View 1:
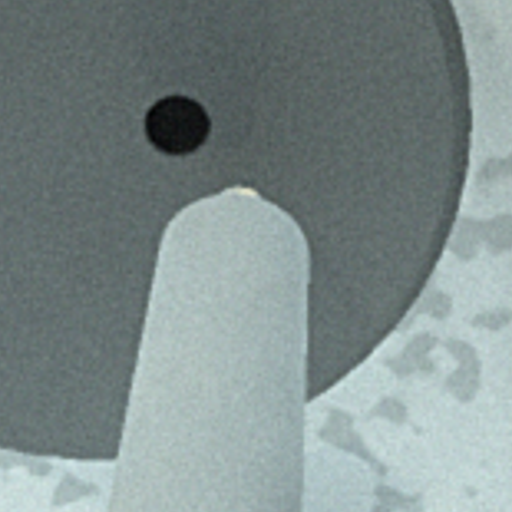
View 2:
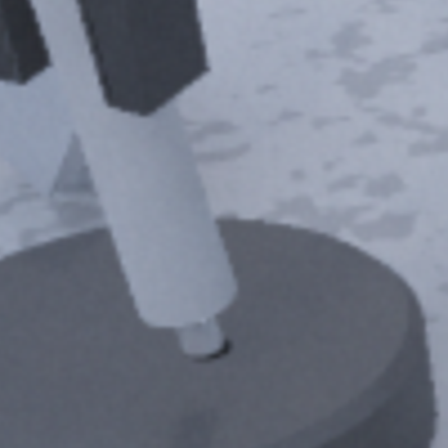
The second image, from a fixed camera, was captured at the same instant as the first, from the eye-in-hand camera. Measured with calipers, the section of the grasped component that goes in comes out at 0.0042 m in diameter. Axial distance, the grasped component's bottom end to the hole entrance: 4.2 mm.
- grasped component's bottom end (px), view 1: (239,210)
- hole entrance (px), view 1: (177,126)
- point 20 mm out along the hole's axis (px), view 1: (161,250)
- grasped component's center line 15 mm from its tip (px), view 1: (225,337)
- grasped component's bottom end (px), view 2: (203,346)
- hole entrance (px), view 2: (208,348)
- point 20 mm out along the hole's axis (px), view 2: (180,185)
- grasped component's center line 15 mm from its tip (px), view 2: (164,228)
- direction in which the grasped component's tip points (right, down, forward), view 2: [0.13, 0.80, 0.58]
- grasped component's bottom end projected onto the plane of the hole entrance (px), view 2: (209,379)
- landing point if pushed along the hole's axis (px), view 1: (239,186)
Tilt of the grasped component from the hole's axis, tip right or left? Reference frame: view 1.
right
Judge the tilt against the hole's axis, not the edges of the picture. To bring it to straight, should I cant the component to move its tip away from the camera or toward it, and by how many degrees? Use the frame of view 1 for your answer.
Tip away from the camera, 7°
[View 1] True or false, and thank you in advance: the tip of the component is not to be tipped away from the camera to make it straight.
False
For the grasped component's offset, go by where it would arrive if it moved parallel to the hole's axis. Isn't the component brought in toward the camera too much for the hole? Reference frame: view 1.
No
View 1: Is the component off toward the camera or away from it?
away
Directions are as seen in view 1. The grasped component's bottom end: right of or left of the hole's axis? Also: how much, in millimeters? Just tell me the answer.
5.0 mm right
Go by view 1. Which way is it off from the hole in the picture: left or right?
Right
